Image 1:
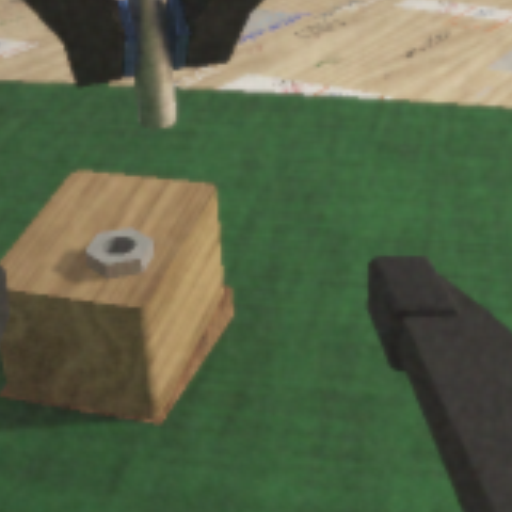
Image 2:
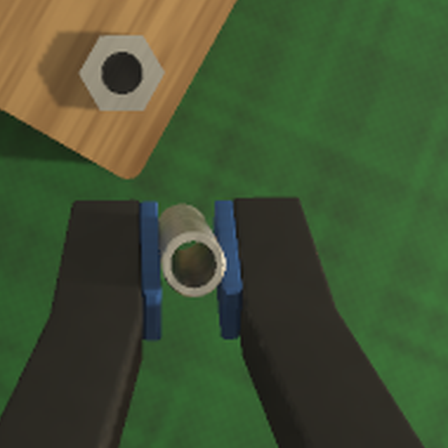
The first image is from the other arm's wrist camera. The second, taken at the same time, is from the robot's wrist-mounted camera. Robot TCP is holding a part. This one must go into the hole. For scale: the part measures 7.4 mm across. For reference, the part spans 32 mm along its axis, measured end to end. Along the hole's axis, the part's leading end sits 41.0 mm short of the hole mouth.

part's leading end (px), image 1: (157, 120)
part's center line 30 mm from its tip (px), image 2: (192, 262)
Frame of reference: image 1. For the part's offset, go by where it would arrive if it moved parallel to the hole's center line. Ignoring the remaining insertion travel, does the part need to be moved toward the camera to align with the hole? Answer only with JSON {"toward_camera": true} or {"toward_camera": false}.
{"toward_camera": false}
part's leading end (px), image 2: (181, 230)
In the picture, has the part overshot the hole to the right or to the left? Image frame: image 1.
It has overshot to the right.
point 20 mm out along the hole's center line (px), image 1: (109, 168)
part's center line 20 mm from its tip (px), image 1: (147, 23)
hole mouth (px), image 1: (118, 245)
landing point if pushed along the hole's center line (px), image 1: (175, 294)
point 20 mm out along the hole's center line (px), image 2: (121, 72)
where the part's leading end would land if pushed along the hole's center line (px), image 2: (170, 201)
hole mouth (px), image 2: (121, 73)
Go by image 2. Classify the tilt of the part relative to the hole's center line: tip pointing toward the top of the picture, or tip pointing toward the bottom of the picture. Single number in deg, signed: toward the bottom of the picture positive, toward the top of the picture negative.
0
